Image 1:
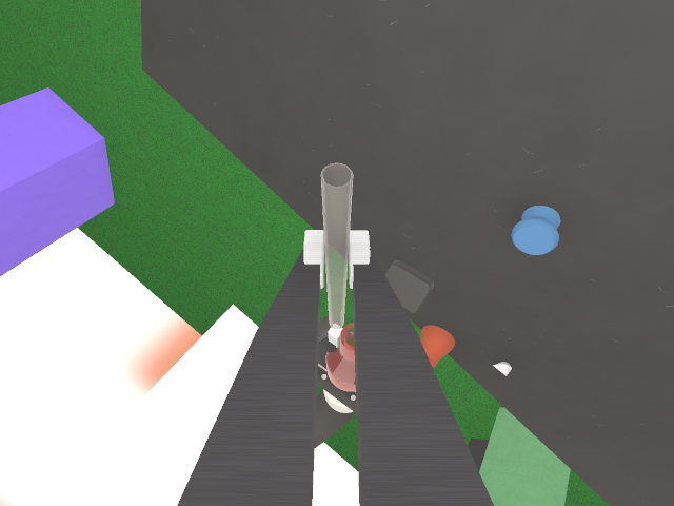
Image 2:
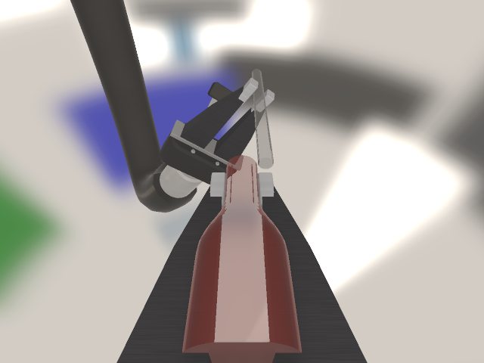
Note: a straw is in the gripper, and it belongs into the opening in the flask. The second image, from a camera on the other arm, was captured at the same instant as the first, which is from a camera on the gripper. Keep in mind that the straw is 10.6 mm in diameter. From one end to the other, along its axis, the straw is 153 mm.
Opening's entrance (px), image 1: [354, 336]
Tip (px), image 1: [336, 321]
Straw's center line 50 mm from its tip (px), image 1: [336, 294]
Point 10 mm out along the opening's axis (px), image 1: [355, 332]
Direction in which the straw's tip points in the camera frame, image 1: [0.00, 0.48, 0.88]
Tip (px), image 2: [265, 163]
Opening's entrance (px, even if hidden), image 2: [242, 167]
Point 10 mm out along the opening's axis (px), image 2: [242, 157]
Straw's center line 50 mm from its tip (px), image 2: [261, 123]
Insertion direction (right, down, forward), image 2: [0.00, 0.69, -0.72]
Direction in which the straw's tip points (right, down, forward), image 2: [0.00, 0.69, -0.72]
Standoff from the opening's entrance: 3.7 mm
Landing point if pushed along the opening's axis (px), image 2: [266, 166]
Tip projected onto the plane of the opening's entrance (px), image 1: [336, 323]
